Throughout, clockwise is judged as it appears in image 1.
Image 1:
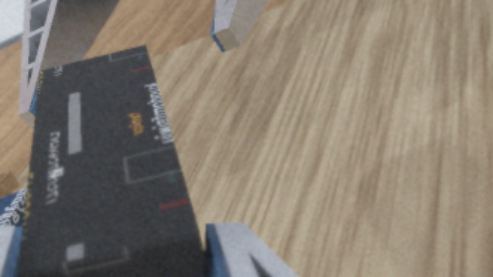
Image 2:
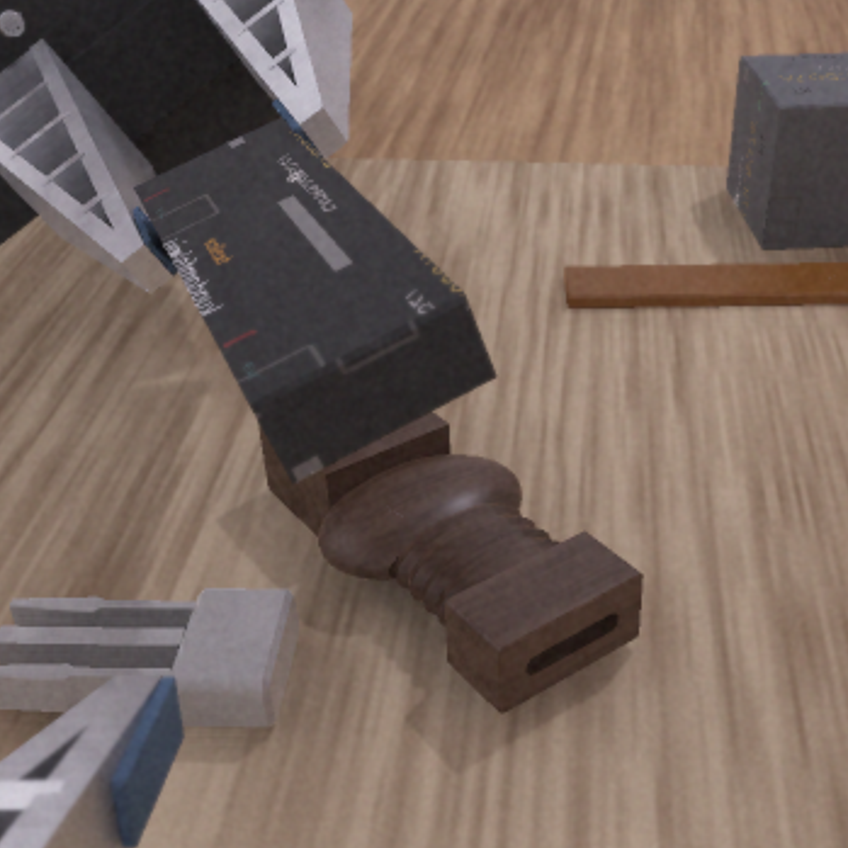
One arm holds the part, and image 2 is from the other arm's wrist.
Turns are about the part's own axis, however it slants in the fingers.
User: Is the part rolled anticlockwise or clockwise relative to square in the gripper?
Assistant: anticlockwise
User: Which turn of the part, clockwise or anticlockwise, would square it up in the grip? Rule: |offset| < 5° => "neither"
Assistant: clockwise
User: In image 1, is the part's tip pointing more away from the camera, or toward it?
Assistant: away
